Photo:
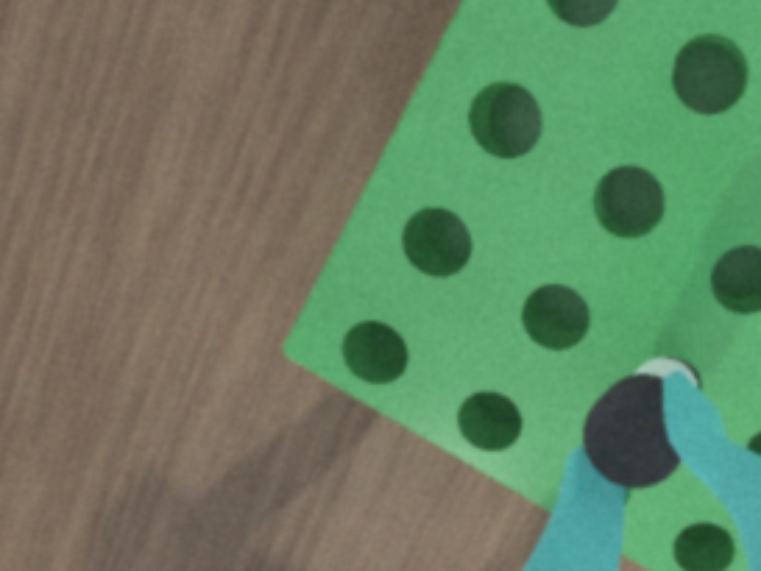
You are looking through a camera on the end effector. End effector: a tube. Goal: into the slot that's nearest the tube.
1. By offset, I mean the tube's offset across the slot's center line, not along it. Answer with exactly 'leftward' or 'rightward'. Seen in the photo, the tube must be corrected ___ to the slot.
rightward

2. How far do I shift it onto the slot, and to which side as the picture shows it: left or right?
1.2 mm to the right

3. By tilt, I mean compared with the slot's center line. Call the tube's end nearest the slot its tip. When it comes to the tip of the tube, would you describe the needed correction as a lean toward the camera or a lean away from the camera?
Toward

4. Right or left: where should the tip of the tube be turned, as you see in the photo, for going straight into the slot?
left

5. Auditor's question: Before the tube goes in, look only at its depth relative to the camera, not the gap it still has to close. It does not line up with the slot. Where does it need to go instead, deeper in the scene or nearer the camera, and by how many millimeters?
Deeper in the scene, 3.0 mm
